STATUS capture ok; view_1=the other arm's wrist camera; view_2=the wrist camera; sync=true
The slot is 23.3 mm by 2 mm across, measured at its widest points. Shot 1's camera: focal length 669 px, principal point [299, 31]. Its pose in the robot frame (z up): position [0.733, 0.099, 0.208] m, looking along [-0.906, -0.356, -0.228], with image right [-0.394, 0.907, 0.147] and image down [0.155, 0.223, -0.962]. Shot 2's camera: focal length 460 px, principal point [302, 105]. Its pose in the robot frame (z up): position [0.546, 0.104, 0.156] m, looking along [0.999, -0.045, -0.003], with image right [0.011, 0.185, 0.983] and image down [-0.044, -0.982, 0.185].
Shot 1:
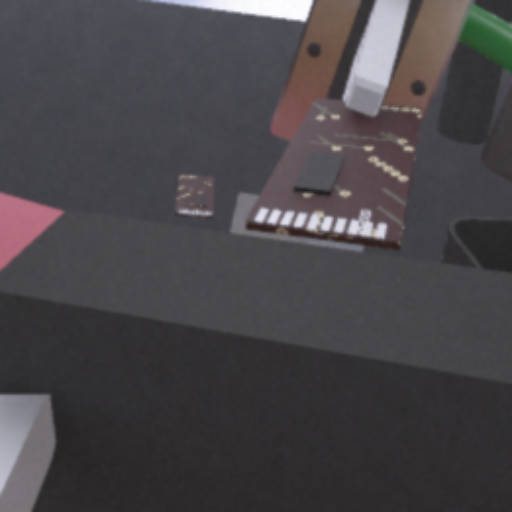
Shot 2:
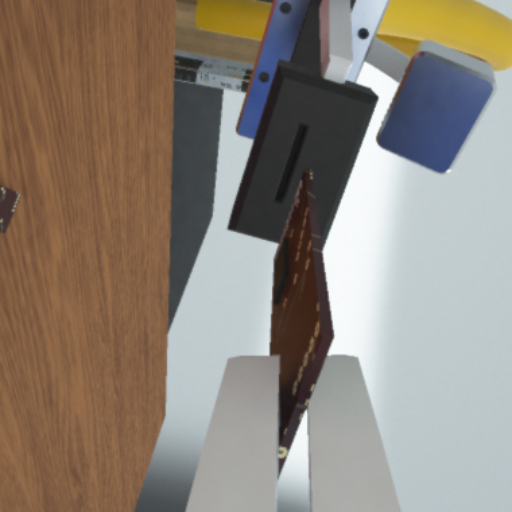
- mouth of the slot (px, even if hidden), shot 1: [298, 369]
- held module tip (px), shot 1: [320, 236]
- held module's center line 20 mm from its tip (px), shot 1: [343, 172]
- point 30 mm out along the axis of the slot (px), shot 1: [345, 223]
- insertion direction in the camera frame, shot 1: [-0.24, 0.27, -0.93]
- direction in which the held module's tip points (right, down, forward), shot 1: [-0.23, 0.27, -0.93]
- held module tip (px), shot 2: [292, 214]
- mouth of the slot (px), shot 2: [290, 164]
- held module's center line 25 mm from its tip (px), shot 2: [293, 282]
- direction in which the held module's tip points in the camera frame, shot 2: [-0.03, -0.24, 0.97]
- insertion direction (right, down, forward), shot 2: [-0.04, -0.23, 0.97]
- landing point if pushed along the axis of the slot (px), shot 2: [290, 174]
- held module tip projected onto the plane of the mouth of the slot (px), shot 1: [273, 356]
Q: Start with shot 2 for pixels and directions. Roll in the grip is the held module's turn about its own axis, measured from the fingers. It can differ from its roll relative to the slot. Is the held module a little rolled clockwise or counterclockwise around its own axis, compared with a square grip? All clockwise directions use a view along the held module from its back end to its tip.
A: clockwise
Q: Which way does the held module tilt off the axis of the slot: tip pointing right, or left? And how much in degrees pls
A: 0°
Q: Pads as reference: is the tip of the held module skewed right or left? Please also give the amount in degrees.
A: 1° left
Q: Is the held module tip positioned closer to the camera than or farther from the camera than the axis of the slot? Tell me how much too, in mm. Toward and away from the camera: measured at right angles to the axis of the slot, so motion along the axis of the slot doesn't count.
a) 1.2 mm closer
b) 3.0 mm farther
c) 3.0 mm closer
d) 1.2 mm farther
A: b
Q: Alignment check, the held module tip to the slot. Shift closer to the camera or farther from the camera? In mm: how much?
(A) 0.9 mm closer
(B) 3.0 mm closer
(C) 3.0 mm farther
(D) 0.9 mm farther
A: B
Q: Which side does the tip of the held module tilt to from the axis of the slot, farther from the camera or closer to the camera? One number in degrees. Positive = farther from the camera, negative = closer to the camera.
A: 0
